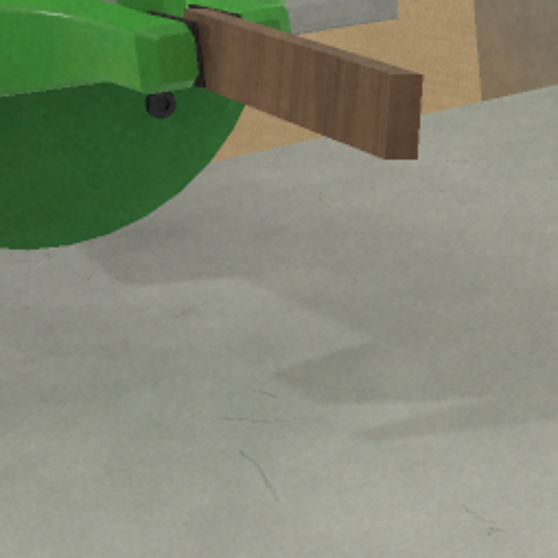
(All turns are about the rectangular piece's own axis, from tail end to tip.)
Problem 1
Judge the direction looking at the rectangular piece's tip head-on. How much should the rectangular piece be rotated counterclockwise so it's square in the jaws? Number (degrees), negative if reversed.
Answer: 10
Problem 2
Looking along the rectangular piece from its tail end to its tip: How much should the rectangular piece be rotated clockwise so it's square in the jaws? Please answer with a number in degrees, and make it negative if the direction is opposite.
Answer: 10
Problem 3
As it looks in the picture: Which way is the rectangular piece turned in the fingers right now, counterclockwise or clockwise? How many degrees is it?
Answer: Clockwise, 10°
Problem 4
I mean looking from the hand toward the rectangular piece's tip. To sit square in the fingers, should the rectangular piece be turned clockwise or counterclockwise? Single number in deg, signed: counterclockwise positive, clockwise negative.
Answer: -10
